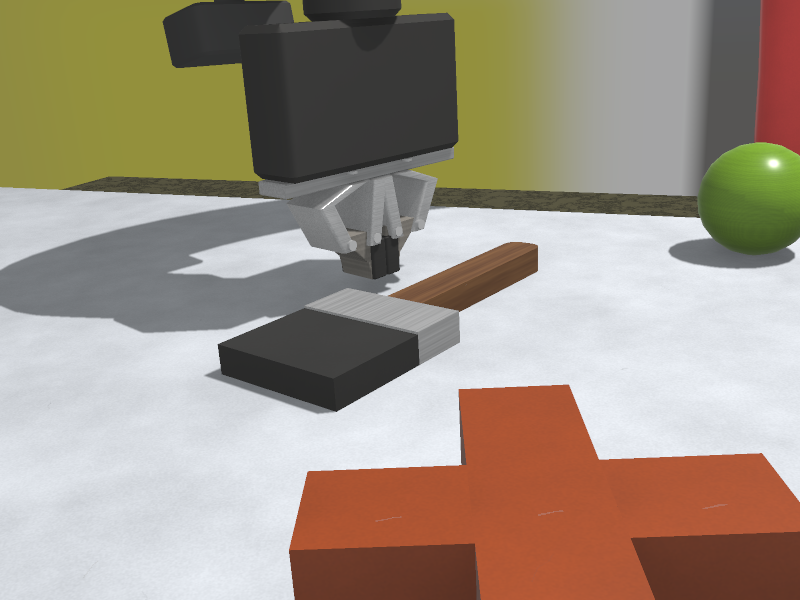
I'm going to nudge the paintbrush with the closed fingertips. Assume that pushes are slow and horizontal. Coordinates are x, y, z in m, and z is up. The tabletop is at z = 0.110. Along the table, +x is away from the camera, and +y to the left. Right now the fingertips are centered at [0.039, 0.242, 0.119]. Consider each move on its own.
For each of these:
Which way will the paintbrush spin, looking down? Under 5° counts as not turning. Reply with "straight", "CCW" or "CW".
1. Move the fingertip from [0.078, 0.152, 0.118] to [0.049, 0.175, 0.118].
straight
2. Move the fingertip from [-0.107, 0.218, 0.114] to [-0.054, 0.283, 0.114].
CW
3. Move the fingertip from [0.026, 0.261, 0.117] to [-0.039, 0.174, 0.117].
CW
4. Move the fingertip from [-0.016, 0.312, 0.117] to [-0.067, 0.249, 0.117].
CCW
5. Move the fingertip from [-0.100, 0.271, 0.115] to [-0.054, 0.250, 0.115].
straight
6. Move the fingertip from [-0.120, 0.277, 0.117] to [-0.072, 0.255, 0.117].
straight
